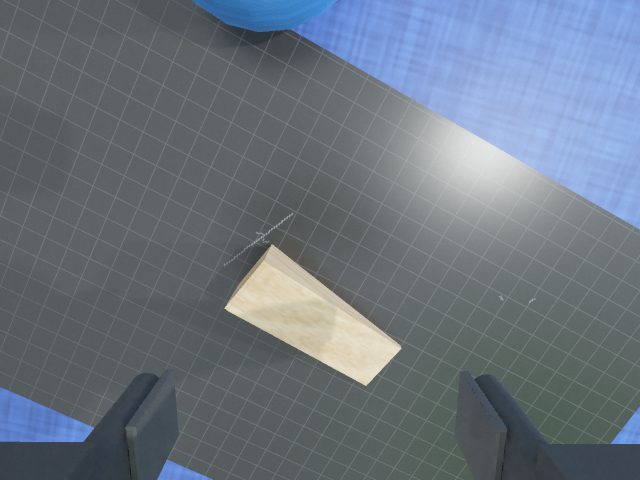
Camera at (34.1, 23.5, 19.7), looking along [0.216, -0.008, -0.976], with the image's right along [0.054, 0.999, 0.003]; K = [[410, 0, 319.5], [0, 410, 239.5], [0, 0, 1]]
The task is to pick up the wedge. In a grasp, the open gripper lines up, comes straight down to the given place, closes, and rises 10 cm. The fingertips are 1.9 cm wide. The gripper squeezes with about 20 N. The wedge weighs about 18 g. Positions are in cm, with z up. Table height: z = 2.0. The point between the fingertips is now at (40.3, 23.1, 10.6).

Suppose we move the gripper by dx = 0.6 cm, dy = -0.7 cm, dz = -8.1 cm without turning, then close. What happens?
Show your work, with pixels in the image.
Open fingertips: (224, 306) and (380, 306)
Their height above the table: 0.5 cm
Way in: clear.
The fingers overlap it by 2.2 cm from their tips.
Width at the pads: 5.0 cm
Once gripped, the pads press on it head-on.
Weight: about 18 g
Center of mass: (302, 310), 0.4 cm horizontally from the middle of where it's gripped
The pads can hold that.
Answer: It's held firmly, and lifts cleanly.
